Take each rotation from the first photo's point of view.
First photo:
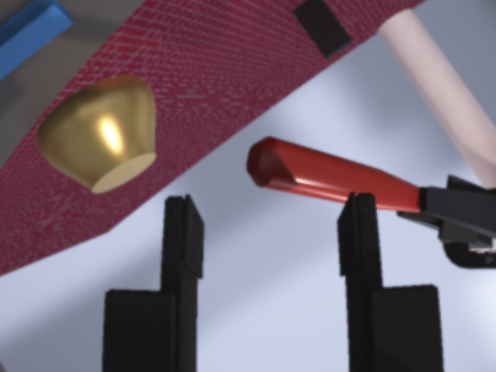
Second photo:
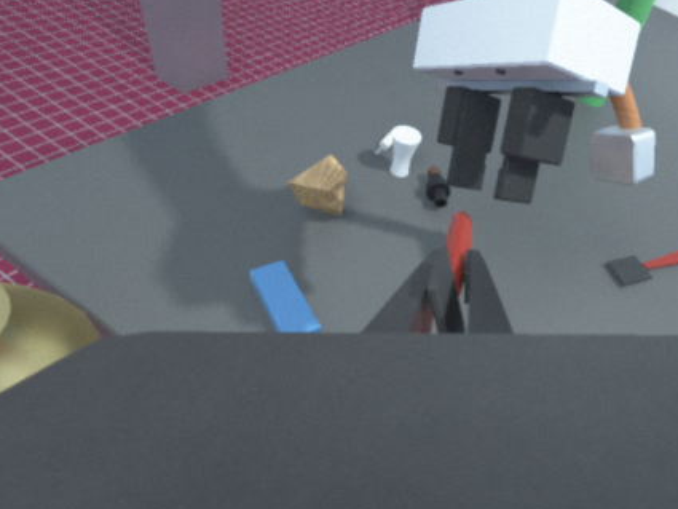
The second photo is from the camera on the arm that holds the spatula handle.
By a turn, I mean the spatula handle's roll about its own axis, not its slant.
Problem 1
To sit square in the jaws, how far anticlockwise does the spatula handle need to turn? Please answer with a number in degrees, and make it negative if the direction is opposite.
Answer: 12
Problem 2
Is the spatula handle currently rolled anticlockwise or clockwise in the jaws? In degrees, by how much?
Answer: clockwise, 12°
